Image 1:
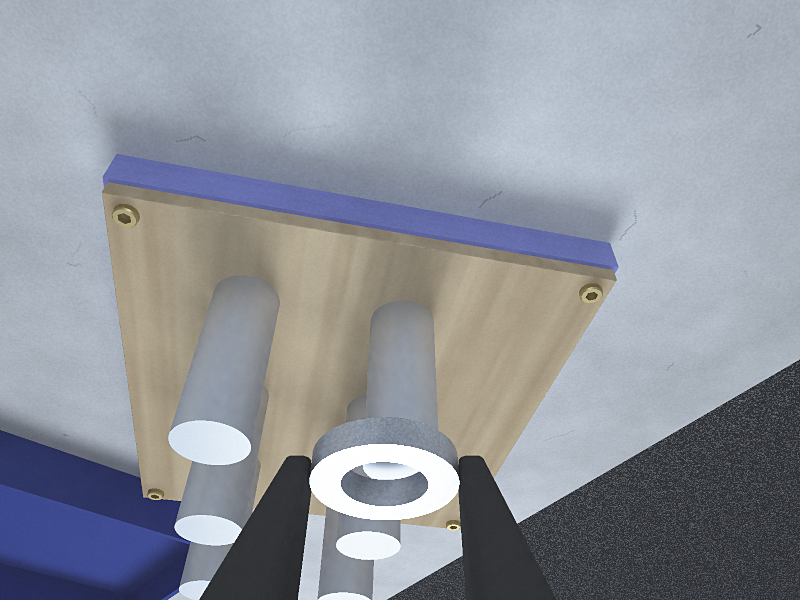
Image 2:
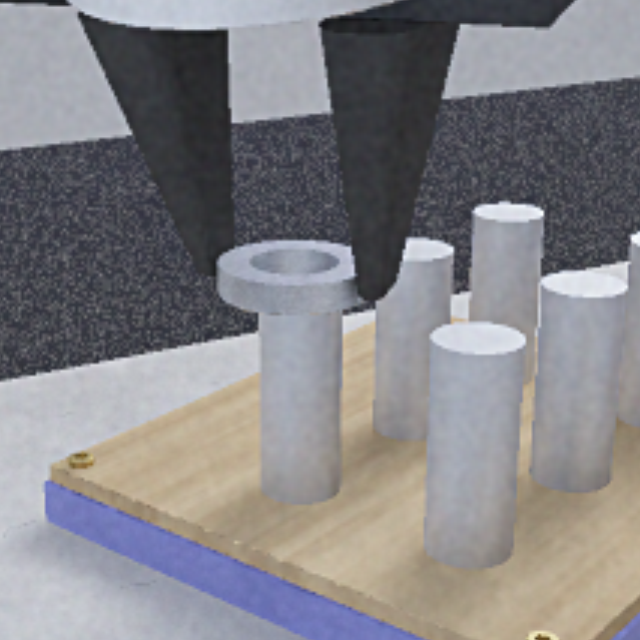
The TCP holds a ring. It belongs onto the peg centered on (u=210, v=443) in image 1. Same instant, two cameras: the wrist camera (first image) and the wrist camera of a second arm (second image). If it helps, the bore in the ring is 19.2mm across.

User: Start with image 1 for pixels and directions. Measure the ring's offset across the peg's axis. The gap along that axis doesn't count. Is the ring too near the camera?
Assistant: Yes
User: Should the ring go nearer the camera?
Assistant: No
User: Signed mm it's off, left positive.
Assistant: -40 mm
